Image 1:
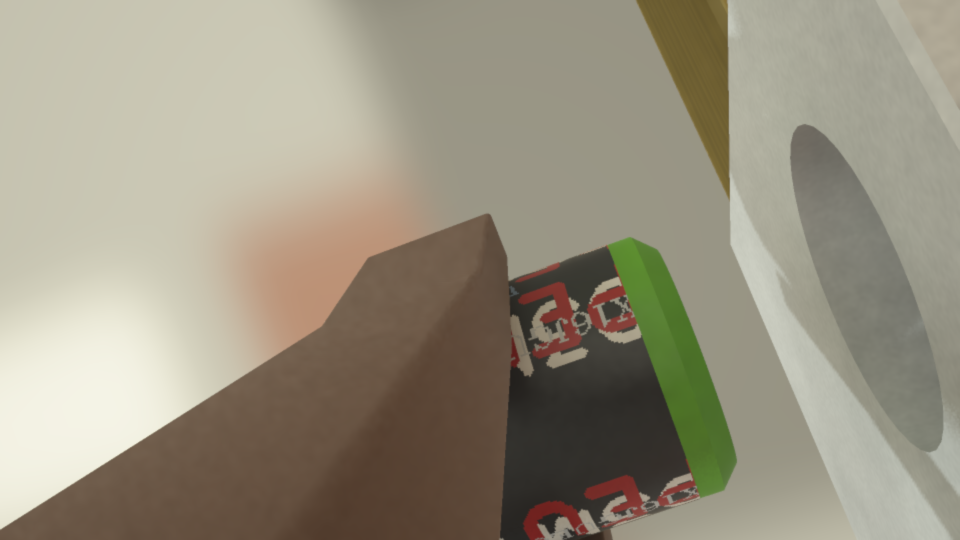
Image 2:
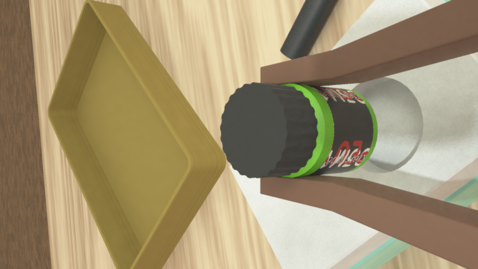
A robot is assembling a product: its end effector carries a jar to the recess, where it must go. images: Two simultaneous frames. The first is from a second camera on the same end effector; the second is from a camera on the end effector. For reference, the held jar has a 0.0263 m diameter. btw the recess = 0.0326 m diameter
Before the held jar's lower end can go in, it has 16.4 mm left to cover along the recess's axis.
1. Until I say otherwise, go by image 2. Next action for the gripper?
It's lined up and straight, so slide it straight in.
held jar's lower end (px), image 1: x=695, y=354
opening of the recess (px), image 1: x=858, y=286
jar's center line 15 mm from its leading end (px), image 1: x=552, y=404
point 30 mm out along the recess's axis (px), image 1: x=560, y=390
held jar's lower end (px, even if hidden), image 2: x=344, y=130
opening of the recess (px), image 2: x=377, y=125
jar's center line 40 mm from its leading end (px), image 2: x=255, y=130
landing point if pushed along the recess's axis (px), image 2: x=372, y=130
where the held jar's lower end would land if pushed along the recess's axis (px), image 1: x=856, y=298

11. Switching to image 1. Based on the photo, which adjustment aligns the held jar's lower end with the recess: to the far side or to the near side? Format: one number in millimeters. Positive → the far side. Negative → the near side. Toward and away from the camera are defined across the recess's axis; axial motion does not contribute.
-2.5

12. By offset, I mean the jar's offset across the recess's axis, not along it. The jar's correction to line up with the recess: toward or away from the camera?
Toward
